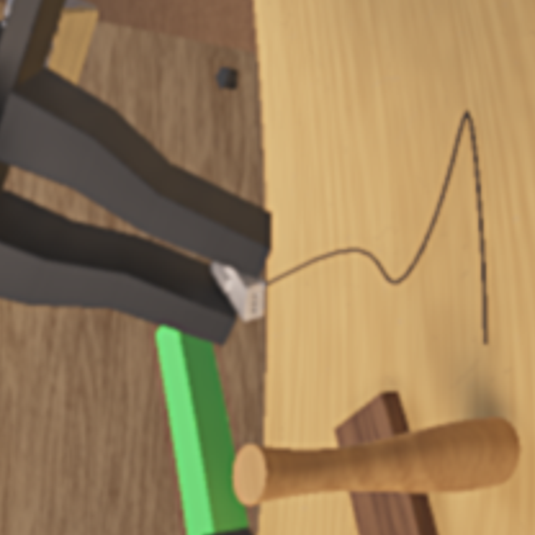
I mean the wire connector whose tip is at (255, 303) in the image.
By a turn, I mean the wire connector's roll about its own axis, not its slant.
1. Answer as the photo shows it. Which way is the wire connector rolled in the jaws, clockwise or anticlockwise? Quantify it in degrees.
Anticlockwise, 26°
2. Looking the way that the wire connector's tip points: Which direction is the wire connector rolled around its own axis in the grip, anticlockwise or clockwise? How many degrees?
Clockwise, 26°
